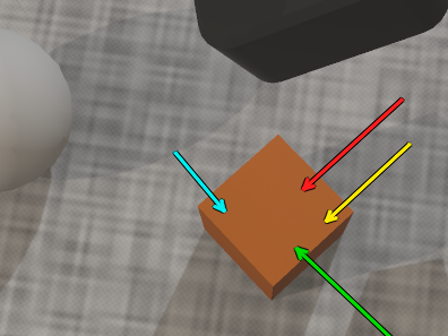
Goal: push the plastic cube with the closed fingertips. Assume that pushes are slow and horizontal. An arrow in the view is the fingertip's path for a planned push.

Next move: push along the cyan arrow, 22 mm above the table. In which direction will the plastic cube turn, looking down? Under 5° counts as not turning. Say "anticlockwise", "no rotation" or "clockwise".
anticlockwise
